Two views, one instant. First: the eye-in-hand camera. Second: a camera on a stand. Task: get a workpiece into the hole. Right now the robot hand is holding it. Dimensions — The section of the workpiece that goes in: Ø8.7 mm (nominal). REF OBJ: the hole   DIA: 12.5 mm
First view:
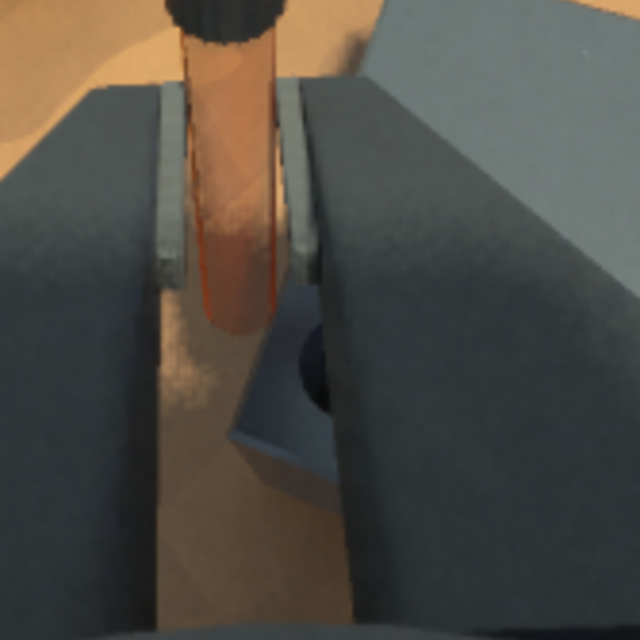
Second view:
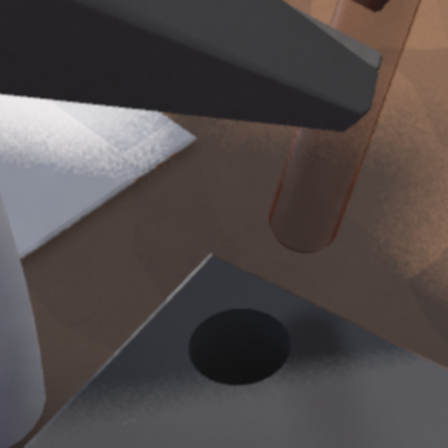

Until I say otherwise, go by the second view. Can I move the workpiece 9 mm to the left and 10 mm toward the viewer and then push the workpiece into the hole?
Not yet. Tilt the workpiece's top 12° to the left and 10° away from the viewer, pivoting on its tip. Then make that move, and push it straight in.
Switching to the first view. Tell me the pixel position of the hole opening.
[349, 366]
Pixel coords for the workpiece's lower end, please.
[240, 305]
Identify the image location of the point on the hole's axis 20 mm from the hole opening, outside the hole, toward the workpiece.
[341, 327]
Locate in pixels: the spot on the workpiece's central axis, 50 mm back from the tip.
[227, 26]
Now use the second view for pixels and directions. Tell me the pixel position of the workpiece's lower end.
[302, 226]
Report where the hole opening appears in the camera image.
[239, 346]
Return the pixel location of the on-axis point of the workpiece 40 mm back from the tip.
[372, 20]
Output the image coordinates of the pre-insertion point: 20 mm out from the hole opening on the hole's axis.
[230, 232]
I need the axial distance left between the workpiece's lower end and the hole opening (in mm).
10 mm
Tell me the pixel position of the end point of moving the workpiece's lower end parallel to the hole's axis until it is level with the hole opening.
[304, 279]
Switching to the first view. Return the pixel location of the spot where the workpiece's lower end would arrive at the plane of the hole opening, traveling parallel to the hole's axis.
[249, 324]
